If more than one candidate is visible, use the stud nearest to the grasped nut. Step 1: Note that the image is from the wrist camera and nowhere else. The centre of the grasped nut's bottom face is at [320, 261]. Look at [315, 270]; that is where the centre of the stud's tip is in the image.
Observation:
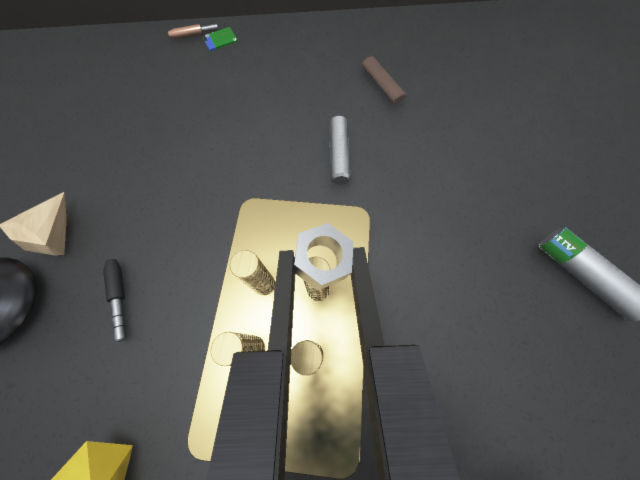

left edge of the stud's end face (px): [301, 271]
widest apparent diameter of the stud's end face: 28 px
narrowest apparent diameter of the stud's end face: 27 px
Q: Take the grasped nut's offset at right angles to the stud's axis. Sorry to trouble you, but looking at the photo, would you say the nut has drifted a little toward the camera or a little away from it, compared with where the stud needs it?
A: away
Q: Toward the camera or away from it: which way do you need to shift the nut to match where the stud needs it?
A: Toward
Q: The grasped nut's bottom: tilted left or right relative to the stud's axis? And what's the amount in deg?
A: left, 10°
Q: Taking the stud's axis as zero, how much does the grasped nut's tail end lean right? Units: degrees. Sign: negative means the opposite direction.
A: 10
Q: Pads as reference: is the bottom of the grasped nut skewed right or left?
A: left
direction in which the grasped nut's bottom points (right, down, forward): [-0.15, 0.35, 0.93]
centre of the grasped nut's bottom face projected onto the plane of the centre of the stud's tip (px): [320, 266]
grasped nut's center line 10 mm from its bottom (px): [323, 255]
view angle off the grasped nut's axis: 18°
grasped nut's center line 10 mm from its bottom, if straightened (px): [320, 254]
